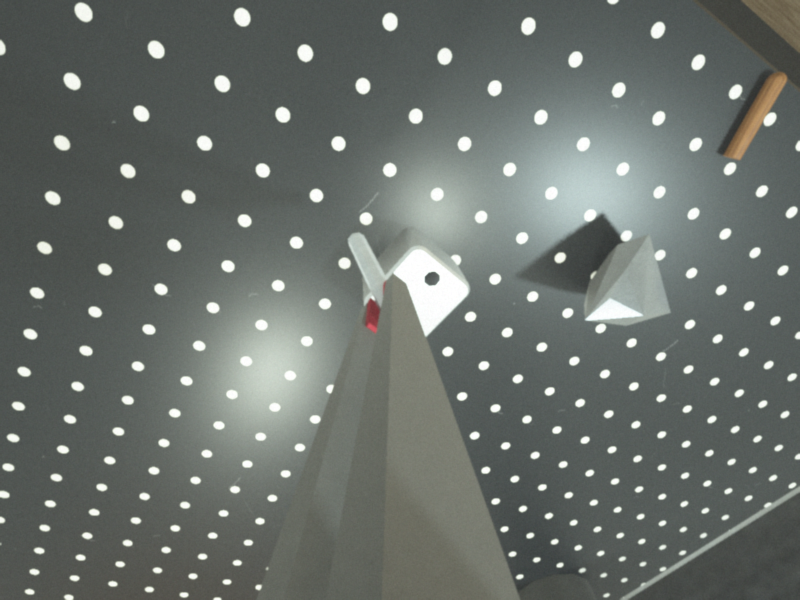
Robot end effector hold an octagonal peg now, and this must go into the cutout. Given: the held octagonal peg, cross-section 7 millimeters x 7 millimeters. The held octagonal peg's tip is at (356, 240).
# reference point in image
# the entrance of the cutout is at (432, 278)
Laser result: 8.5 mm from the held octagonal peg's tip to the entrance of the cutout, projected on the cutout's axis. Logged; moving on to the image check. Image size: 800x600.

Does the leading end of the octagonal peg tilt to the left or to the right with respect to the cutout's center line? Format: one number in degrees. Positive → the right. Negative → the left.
-10

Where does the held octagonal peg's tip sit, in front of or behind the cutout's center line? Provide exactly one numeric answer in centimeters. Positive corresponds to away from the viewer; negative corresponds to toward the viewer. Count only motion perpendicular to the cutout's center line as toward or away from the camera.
-3.14

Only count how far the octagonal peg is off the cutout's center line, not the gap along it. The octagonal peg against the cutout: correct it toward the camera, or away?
away

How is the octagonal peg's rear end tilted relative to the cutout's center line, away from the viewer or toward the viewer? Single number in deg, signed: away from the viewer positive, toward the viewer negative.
15

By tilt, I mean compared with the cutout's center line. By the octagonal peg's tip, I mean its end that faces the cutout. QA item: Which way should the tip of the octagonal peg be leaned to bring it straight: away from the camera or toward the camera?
The tip should be leaned 15° away from the camera.

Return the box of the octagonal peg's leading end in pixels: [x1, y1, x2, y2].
[348, 232, 364, 247]

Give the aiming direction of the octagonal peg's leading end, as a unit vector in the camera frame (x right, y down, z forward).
[-0.33, -0.61, 0.73]

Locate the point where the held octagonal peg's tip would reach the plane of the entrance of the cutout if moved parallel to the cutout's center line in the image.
(356, 233)

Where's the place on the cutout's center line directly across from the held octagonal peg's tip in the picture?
(435, 286)

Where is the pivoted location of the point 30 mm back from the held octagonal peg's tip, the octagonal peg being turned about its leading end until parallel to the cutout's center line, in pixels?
(357, 266)
